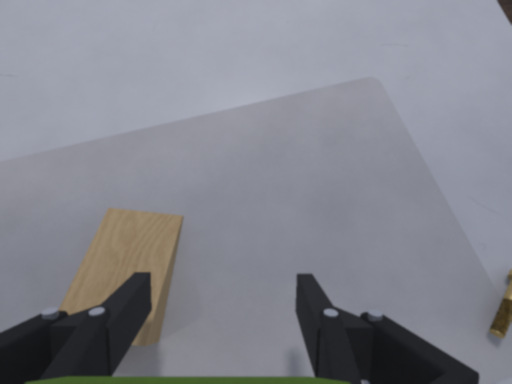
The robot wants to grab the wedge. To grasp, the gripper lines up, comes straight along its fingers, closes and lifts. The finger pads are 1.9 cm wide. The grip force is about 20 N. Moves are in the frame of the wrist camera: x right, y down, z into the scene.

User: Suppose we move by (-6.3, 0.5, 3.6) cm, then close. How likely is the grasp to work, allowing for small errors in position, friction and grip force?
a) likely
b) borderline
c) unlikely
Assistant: a
